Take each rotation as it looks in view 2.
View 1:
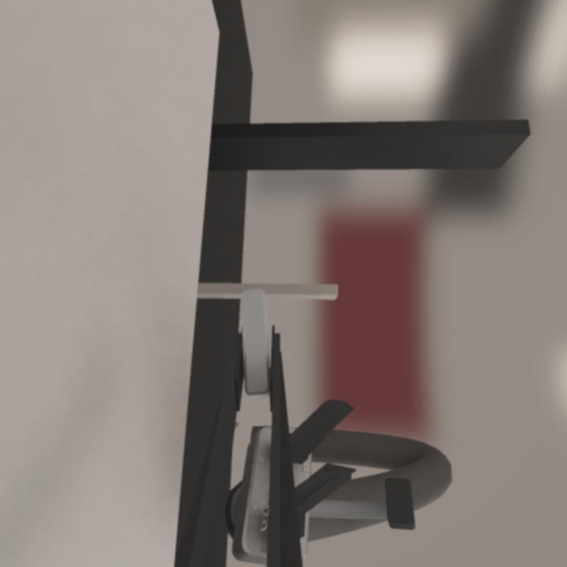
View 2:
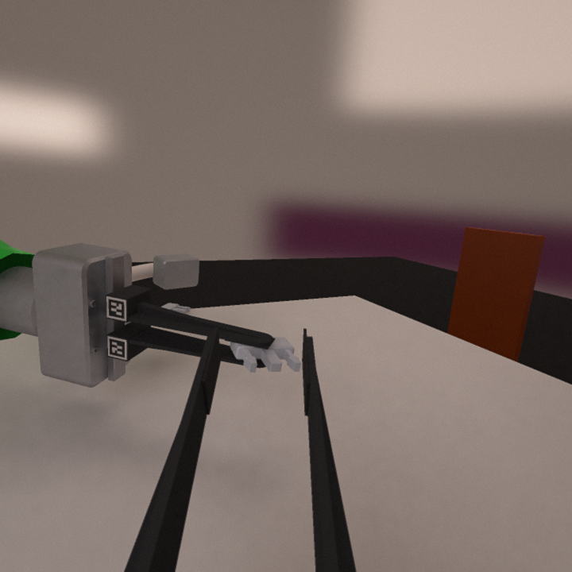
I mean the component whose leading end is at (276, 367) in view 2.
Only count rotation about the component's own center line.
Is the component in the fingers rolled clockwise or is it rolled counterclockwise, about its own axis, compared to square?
Clockwise
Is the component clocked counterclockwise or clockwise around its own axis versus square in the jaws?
Clockwise
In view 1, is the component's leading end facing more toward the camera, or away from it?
Away
